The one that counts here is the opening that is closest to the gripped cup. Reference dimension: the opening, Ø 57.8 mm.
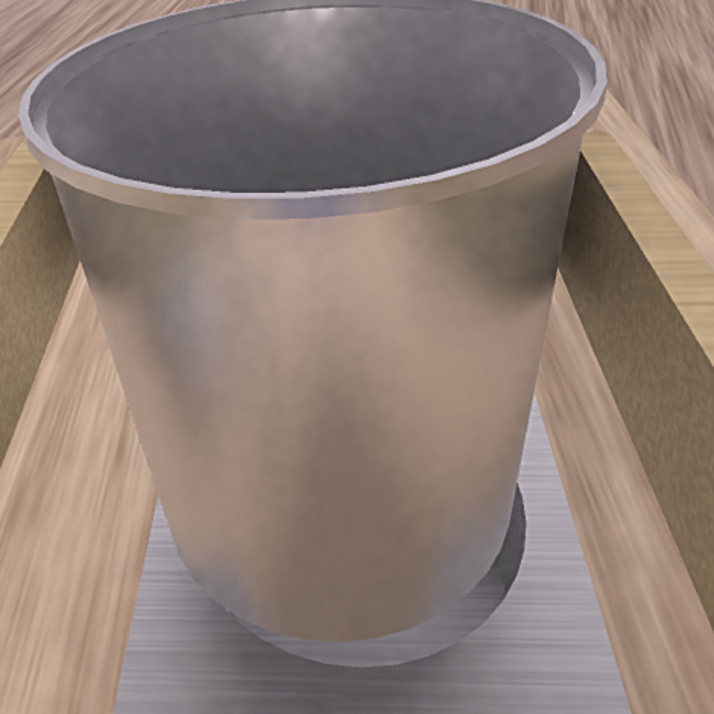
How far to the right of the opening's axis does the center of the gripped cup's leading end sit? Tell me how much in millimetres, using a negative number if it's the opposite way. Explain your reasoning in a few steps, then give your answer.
Leading end at (336, 479), opening at (353, 495)
Gap along the axis ≈ 13.9 mm
Pushed straight in, it lands at (336, 537)
Its miss has a component of 16.5 px to the left
Scale that way ≈ 5.96 px/mm
Offset = 16.5 / 5.96 = 2.8 mm
Answer: -2.8
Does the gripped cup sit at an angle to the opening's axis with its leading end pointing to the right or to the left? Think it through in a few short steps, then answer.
Leading end at (336, 479)
50 mm back along its center line: (317, 197)
If it were straight, that would be at (336, 208)
The difference has a component of 20.2 px to the left
At about 7.86 px/mm, that's 20.2 / 7.86 = 2.6 mm
Its back end leans asin(2.6 / 50) = 3° that way, so its leading end points to the right
Answer: right
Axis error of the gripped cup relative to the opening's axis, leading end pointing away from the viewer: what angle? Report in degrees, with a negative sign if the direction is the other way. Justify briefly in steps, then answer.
If it were straight, the gripped cup would be seen about 39° from end-on
It's seen about 43° from end-on
Its back end leans 43 - 39 = 4° away from the viewer, so its leading end points toward the viewer
Answer: -4
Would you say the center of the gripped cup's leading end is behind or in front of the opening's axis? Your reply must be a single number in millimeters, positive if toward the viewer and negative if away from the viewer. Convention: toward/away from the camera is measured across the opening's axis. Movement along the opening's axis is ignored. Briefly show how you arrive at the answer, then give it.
Leading end at (336, 479), opening at (353, 495)
Gap along the axis ≈ 13.9 mm
Pushed straight in, it lands at (336, 537)
Its miss has a component of 41.6 px toward the viewer
Scale that way ≈ 5.13 px/mm
Offset = 41.6 / 5.13 = 8.1 mm
Answer: 8.1
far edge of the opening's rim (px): (353, 376)
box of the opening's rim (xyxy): [185, 377, 525, 665]
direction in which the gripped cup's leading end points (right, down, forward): [0.07, 0.89, 0.44]
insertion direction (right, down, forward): [0.03, 0.87, 0.50]
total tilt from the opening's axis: 4°
